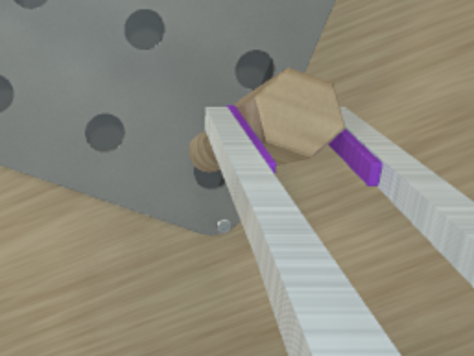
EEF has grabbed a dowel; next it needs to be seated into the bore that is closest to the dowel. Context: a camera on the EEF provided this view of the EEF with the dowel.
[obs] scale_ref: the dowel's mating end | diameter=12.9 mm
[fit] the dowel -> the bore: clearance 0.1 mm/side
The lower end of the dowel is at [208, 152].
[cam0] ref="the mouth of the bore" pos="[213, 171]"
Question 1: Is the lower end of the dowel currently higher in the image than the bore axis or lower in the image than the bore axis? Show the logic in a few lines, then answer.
Tip at [208, 152], bore at [213, 171]
Gap along the axis ≈ 2.5 mm
Pushed straight in, it lands at [206, 150]
Its miss has a component of 20.9 px up in the image
Scale that way ≈ 2.92 px/mm
Offset = 20.9 / 2.92 = 7.2 mm
Final answer: higher
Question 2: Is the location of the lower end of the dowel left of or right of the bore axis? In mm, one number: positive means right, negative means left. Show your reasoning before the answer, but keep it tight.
Tip at [208, 152], bore at [213, 171]
Gap along the axis ≈ 2.5 mm
Pushed straight in, it lands at [206, 150]
Its miss has a component of 7.8 px left
Scale that way ≈ 3.0 px/mm
Offset = 7.8 / 3.0 = 2.6 mm
Final answer: -2.6
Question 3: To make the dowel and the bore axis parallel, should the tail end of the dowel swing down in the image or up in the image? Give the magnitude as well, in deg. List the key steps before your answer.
Tip at [208, 152]
50 mm back along its center line: [255, 131]
If it were straight, that would be at [258, 209]
The difference has a component of 72.9 px up in the image
At about 3.95 px/mm, that's 72.9 / 3.95 = 18.5 mm
Its tail end leans asin(18.5 / 50) = 22° that way, so its tip points down in the image
Final answer: 22 degrees down
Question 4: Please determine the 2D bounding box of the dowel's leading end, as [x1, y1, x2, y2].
[188, 132, 227, 172]
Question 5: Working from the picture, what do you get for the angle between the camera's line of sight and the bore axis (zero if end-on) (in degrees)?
23
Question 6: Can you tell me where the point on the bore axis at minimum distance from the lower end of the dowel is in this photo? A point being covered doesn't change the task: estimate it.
[215, 173]
